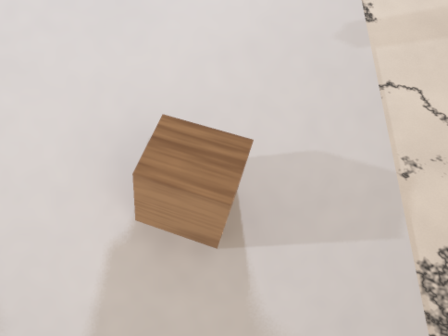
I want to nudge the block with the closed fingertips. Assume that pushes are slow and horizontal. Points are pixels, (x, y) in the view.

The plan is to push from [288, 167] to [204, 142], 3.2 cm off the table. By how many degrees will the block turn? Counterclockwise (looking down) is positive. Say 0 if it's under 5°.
33
